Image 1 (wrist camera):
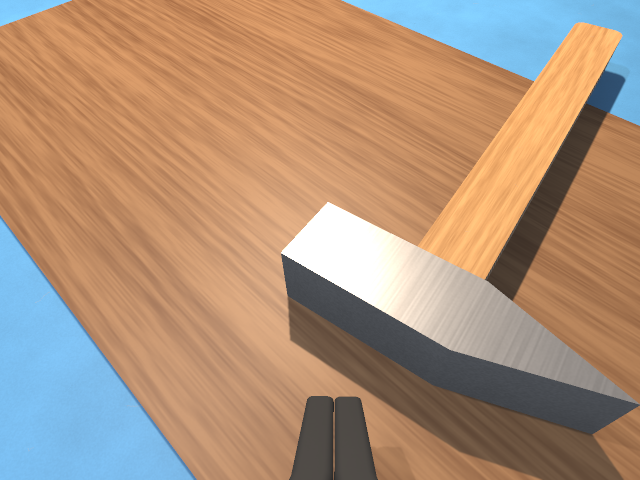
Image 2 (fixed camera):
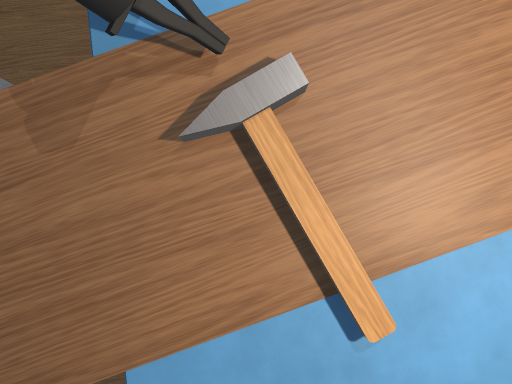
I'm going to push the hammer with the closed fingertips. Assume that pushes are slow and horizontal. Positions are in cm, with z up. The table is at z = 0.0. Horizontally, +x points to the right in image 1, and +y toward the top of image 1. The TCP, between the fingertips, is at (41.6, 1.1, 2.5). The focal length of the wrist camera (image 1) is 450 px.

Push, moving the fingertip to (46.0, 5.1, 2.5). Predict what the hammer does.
It slides, and turns counterclockwise by about 20° (seen from above).

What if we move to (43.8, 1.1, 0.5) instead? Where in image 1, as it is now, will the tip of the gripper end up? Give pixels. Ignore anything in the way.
(398, 431)

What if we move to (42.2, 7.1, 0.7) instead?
(345, 279)
